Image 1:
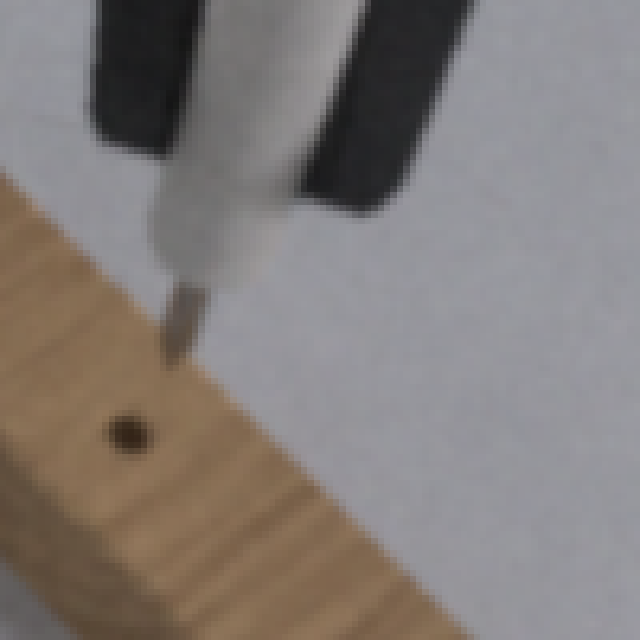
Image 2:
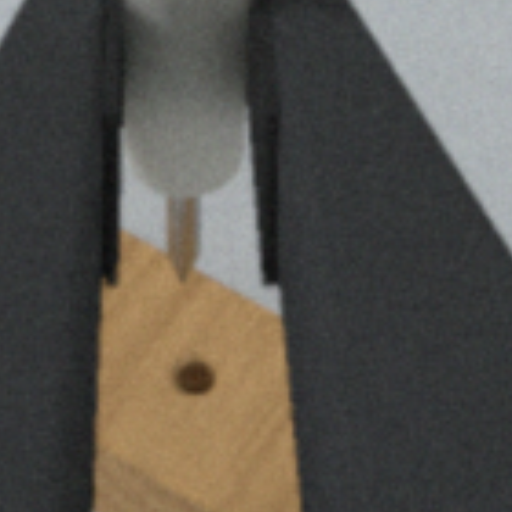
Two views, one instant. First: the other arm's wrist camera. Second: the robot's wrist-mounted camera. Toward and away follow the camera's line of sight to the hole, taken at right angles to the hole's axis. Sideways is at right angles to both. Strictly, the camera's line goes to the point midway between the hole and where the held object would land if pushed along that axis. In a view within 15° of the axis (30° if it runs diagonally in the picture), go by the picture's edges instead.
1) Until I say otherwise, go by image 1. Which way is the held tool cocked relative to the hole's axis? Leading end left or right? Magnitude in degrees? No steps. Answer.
3° right

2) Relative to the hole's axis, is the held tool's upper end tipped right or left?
Left

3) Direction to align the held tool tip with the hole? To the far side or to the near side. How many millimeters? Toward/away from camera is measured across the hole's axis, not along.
1.1 mm to the far side

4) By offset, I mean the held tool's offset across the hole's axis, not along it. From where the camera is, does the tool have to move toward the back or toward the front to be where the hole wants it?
back
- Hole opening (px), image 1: [128, 430]
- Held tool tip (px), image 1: [167, 368]
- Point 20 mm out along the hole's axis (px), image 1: [196, 277]
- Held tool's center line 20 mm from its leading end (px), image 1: [221, 203]
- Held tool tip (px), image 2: [182, 280]
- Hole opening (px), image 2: [196, 374]
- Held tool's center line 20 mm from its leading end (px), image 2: [184, 112]
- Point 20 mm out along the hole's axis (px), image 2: [183, 220]
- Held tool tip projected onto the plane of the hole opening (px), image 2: [189, 360]
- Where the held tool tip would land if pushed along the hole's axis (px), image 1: [132, 447]
